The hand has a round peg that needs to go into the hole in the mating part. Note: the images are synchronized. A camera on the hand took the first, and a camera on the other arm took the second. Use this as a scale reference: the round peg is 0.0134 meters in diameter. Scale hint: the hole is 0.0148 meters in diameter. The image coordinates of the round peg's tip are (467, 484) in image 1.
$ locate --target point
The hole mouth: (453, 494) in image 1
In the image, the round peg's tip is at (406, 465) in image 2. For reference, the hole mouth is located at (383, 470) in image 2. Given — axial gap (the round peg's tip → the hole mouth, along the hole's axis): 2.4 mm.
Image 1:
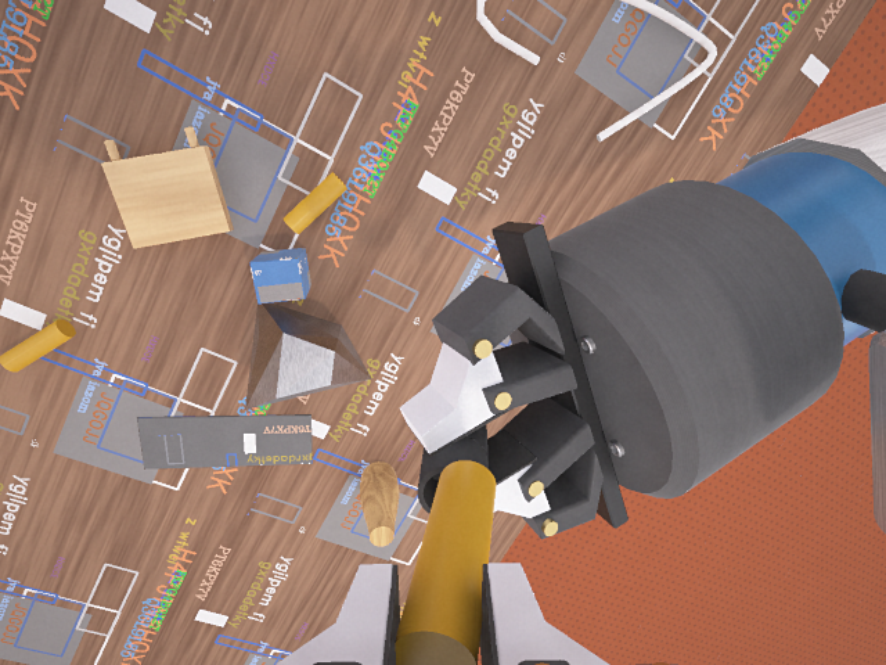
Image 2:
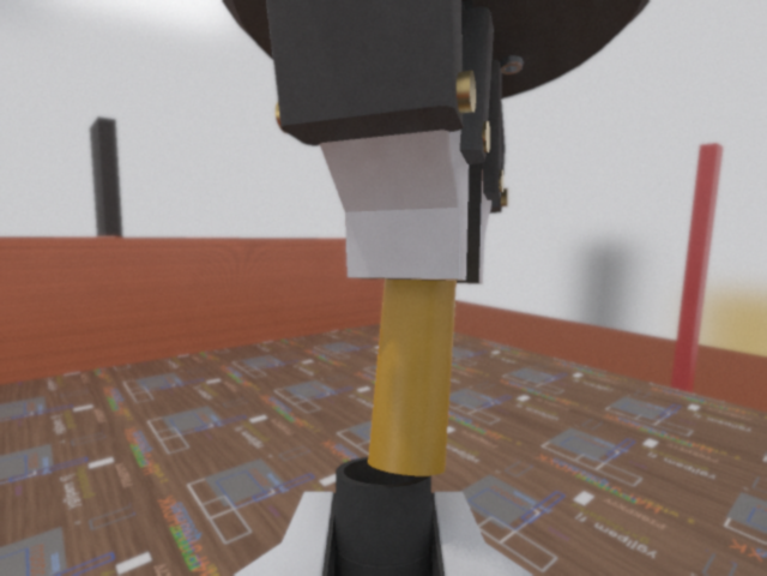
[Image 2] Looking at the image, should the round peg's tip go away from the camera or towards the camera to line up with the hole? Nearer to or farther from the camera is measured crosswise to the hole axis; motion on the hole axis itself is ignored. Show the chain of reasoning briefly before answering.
Image 2: tip at (406, 465), hole at (383, 470)
Image 1: tip at (467, 484), hole at (453, 494)
Let g be the gap along the axis, d the offset away from image 2's camera, and s the offset to the right in image 2
s ≈ 4.1 mm
In image 2 it looks 0.7 mm out along the axis: 0.95 g + 0.3 d - 0.01 s = 0.7
In image 1 it looks 3.2 mm across the axis (right is positive): -0.94 d - 0.35 s = 3.2
Solving: g = 2.3 mm, d = -4.9 mm
So: Away
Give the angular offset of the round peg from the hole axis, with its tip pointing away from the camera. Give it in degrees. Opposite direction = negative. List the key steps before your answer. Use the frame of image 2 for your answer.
If it were straight, the round peg would be seen about 73° from end-on
It's seen about 78° from end-on
Its back end leans 78 - 73 = 5° away from the camera, so its tip points towards the camera
So: -5
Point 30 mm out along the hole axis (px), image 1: (447, 609)
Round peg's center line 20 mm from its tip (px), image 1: (455, 550)
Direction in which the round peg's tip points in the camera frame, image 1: [0.17, -0.36, 0.92]
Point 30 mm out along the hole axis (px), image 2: (383, 307)
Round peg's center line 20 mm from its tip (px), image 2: (415, 349)
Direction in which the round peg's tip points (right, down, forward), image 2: [-0.09, 0.98, -0.18]
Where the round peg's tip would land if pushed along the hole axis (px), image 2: (406, 479)
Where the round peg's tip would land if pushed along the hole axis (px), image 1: (467, 477)
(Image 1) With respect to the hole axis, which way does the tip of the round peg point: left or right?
Right
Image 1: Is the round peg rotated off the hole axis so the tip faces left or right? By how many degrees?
7° right
